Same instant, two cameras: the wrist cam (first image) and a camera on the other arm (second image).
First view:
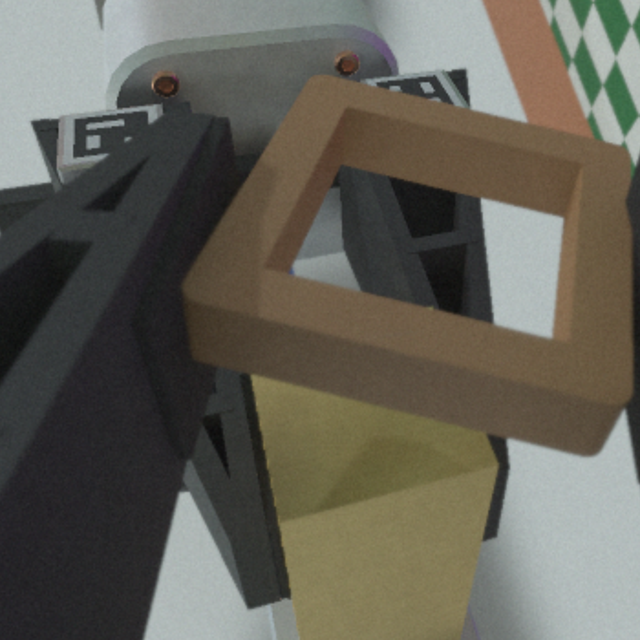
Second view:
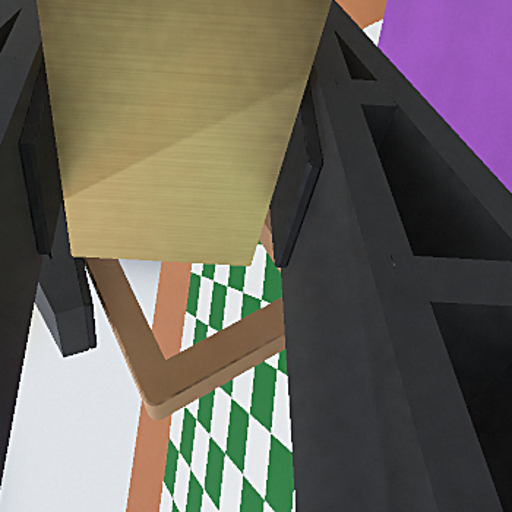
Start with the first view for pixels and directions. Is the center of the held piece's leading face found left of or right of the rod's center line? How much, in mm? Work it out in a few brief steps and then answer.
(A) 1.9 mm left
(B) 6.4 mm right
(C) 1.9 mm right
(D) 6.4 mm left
Leading end at (430, 267), rod at (365, 401)
Gap along the axis ≈ 20.4 mm
Pushed straight on, it lands at (421, 388)
Its miss has a component of 55.3 px right
Scale that way ≈ 8.61 px/mm
Offset = 55.3 / 8.61 = 6.4 mm
Final answer: B

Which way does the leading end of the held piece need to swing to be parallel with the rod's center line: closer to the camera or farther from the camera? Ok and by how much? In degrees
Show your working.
If it were straight, the held piece would be seen about 45° from end-on
It's seen about 46° from end-on
Its rear end leans 46 - 45 = 1° farther from the camera, so its leading end points closer to the camera
Final answer: 1° farther

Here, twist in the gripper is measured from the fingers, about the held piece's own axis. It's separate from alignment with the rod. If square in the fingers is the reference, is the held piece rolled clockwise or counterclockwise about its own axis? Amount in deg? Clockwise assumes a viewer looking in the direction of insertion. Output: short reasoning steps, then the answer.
Across its leading end, its midline runs from (256, 224) to (606, 310)
Square in the fingers, that would run from (248, 242) to (604, 290)
So it's rolled about 9° clockwise
Final answer: 9° clockwise

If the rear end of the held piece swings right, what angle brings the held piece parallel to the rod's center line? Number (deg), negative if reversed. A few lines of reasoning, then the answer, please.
Leading end at (430, 267)
10 mm back along its center line: (447, 188)
If it were straight, that would be at (436, 189)
The difference has a component of 10.8 px right
At about 11.07 px/mm, that's 10.8 / 11.07 = 1.0 mm
Its rear end leans asin(1.0 / 10) = 6° that way, so its leading end points left
Final answer: -6

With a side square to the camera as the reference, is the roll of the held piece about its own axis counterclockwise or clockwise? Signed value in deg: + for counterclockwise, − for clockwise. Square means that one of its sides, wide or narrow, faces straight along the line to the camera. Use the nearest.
-2

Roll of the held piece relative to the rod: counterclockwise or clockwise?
Clockwise

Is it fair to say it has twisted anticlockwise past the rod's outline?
No

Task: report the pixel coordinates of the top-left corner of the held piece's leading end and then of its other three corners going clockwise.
(310, 129), (609, 201), (602, 464), (180, 359)

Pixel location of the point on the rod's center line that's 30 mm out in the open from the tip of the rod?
(363, 204)

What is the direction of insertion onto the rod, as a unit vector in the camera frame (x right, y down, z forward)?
[-0.06, 0.71, 0.70]

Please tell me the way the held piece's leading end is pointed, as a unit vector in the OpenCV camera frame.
[-0.16, 0.72, 0.68]

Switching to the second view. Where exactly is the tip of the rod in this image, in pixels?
(166, 185)

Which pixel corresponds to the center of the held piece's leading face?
(200, 254)

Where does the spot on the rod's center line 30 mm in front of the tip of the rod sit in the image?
(158, 278)

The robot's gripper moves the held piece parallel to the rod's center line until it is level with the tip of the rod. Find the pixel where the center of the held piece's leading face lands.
(212, 187)
